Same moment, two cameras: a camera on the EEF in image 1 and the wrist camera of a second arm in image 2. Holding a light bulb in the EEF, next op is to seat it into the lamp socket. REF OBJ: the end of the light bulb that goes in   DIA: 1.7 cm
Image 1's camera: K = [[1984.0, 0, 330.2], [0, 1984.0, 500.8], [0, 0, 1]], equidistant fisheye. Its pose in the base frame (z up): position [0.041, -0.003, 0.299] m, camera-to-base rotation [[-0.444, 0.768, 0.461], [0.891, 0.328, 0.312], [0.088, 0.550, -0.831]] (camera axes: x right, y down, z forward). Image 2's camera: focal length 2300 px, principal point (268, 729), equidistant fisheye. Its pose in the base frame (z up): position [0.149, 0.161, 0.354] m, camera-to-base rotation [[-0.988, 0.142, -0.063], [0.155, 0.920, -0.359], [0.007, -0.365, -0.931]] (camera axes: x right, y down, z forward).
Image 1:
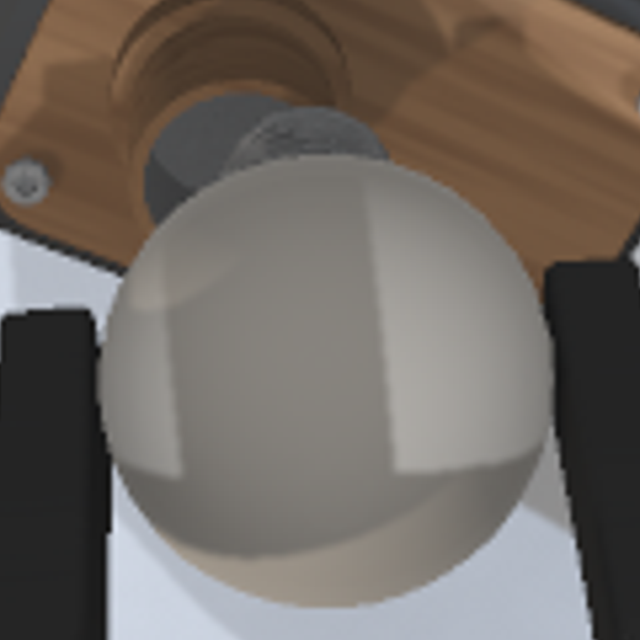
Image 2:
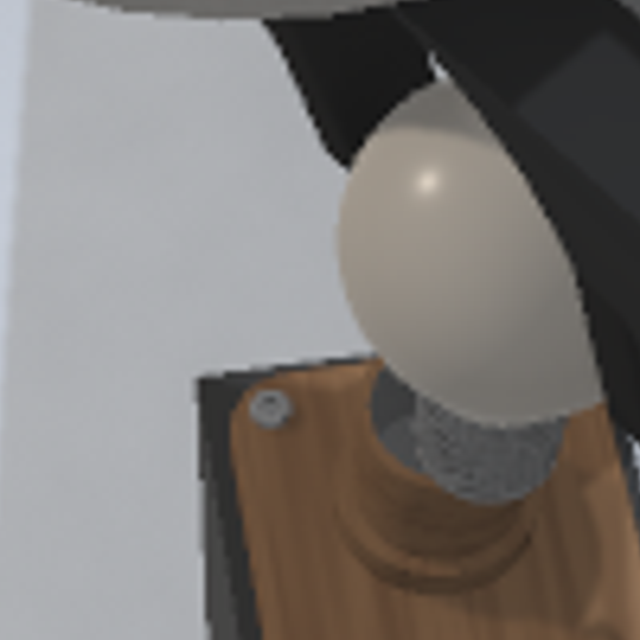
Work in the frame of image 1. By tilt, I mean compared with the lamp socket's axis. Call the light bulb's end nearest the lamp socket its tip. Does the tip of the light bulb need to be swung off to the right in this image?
No.
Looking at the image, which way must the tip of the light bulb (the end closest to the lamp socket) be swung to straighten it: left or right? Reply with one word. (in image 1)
left
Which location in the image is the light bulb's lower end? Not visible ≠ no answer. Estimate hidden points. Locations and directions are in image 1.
(308, 185)
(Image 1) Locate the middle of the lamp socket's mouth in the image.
(240, 183)
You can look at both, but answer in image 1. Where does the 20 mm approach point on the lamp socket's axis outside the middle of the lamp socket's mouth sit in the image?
(251, 278)
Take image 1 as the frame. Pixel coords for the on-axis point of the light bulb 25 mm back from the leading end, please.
(319, 305)
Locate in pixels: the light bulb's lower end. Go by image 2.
(486, 441)
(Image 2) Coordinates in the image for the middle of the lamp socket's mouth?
(450, 408)
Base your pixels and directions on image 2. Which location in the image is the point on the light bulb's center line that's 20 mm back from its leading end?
(501, 343)
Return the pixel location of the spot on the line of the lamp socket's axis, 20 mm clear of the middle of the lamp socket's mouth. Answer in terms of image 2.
(465, 315)
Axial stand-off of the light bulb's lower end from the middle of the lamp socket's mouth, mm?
1.5 mm
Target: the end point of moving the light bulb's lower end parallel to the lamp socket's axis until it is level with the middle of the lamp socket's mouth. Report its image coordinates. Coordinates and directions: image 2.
(485, 447)
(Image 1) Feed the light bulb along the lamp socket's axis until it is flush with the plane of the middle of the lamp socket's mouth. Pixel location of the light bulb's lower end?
(307, 179)
